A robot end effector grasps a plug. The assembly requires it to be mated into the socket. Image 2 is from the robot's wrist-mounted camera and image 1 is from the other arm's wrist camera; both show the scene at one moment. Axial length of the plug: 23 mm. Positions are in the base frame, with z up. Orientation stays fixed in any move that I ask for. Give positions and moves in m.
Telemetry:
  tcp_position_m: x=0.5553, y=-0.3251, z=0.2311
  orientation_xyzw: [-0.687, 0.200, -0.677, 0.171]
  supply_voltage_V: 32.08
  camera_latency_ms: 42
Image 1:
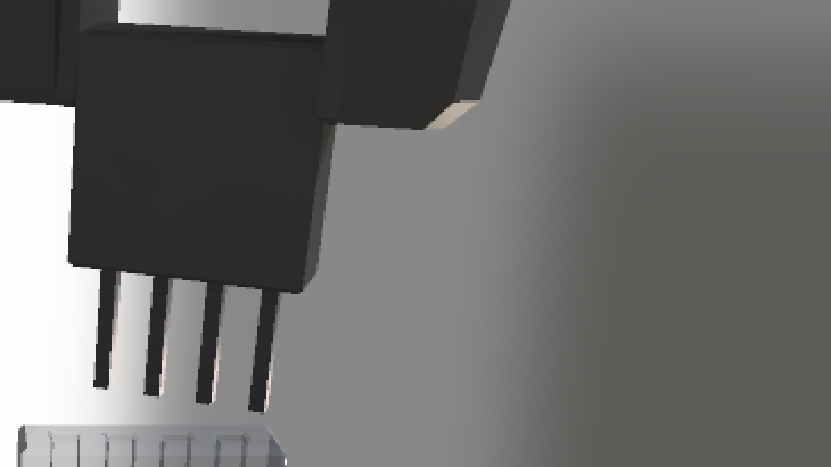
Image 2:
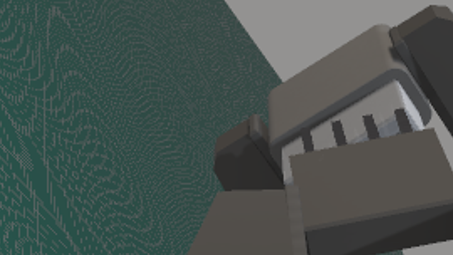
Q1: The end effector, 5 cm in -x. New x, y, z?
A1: x=0.5053, y=-0.3251, z=0.2311
